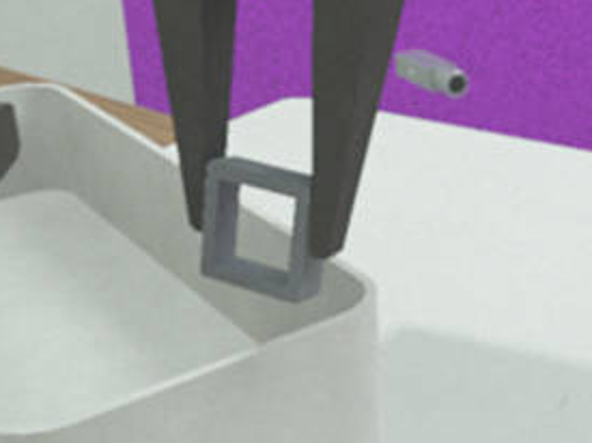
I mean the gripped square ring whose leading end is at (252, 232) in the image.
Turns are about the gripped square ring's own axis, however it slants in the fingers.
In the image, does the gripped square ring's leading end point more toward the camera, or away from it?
Toward
